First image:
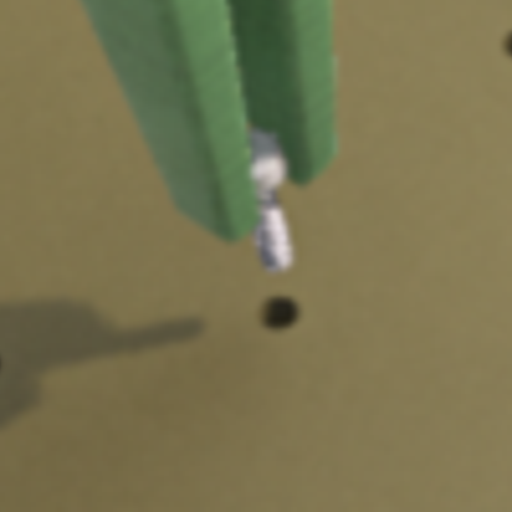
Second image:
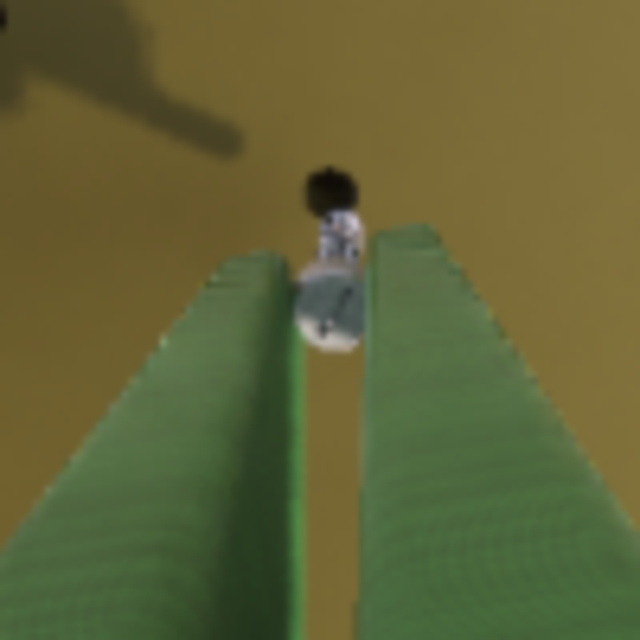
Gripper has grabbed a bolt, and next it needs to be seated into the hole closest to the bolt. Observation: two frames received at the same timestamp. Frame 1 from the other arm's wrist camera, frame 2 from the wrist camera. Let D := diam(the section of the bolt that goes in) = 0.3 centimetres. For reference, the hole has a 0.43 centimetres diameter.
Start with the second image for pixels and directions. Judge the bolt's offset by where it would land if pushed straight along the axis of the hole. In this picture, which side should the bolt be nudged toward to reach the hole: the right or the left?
It should be nudged toward the left.
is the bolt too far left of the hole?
no
